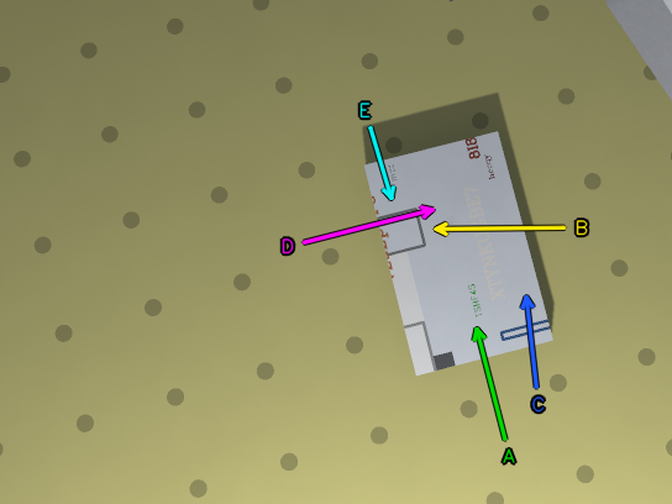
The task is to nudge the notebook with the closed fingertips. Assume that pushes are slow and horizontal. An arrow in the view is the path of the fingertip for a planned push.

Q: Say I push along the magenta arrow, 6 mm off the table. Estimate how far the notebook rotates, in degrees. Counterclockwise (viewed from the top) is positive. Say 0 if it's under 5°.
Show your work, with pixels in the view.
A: The push goes from (304, 242) to (432, 209).
In the view, it goes mostly right.
The center of mass is at (457, 252).
The push's line passes above the center of mass.
Pushing right, above the center of mass, turns it clockwise.
Answer: -21
